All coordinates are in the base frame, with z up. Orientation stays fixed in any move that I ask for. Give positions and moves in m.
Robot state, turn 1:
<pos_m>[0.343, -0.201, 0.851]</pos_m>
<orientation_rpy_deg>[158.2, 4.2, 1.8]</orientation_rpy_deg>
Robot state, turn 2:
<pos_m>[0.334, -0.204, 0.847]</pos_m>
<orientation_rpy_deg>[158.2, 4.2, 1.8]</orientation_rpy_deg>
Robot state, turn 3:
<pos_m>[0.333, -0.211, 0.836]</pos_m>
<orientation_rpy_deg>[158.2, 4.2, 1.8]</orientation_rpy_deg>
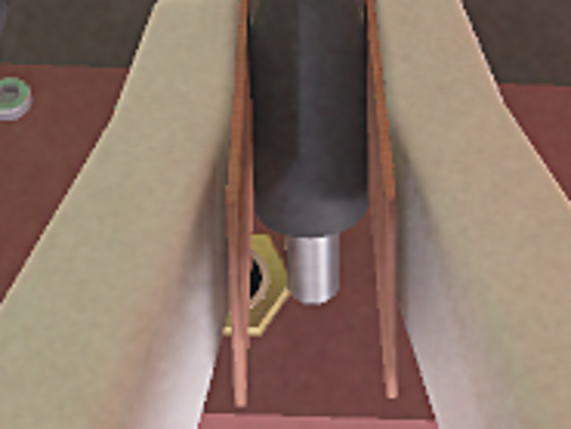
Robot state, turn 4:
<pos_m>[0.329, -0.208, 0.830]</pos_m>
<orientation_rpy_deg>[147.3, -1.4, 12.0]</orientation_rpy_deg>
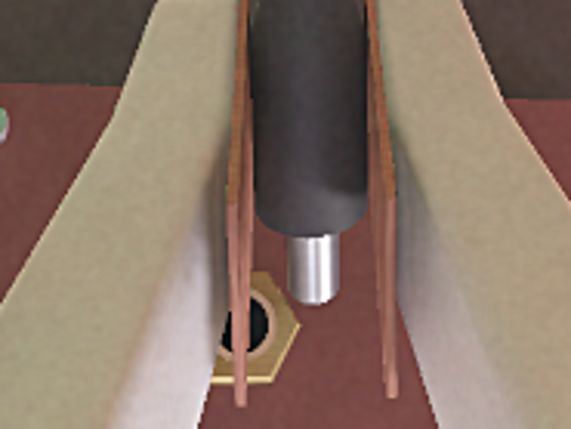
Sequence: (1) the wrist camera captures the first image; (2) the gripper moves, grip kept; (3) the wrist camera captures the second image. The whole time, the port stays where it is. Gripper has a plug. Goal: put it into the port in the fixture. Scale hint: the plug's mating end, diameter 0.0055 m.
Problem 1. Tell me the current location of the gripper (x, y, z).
[0.329, -0.208, 0.830]
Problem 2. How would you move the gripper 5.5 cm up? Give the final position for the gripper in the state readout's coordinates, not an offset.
[0.329, -0.208, 0.885]
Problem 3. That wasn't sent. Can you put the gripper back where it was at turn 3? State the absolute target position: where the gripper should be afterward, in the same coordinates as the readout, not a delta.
[0.333, -0.211, 0.836]
